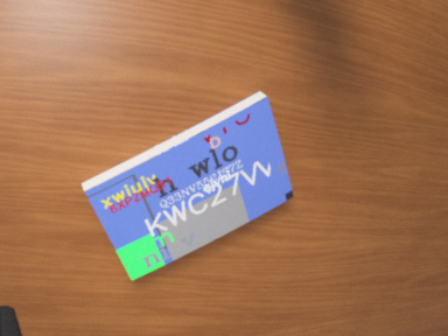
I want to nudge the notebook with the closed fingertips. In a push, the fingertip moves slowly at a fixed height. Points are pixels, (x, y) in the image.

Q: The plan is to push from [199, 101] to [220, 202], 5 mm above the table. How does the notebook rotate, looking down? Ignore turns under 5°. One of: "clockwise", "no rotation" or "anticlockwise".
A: clockwise
